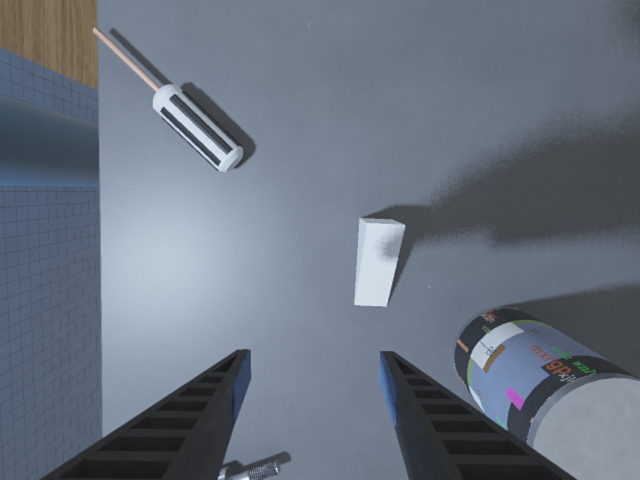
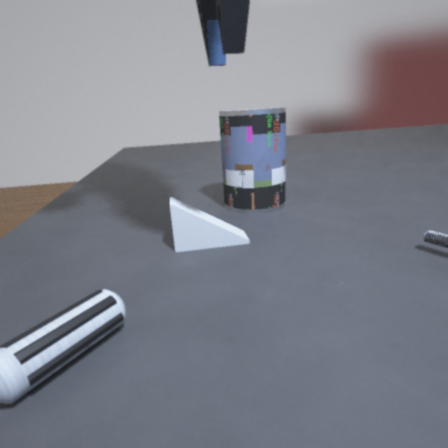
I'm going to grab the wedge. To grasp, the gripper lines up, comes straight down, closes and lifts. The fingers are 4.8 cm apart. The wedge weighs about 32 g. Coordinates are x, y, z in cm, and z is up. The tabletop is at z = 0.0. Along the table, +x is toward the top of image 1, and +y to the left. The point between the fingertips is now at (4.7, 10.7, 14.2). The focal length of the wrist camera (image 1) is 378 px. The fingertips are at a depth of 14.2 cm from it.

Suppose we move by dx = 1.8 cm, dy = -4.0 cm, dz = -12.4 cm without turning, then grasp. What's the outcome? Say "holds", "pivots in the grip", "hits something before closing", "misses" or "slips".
holds

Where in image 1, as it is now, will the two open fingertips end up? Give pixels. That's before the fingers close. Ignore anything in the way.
(339, 257) and (408, 258)

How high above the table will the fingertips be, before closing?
1.8 cm

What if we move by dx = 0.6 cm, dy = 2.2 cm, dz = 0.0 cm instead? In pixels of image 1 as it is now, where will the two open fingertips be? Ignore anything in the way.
(192, 349) and (321, 351)

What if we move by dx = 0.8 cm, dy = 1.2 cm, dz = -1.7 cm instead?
(230, 327) and (345, 329)

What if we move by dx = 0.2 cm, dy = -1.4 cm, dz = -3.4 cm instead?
(294, 327) and (397, 328)
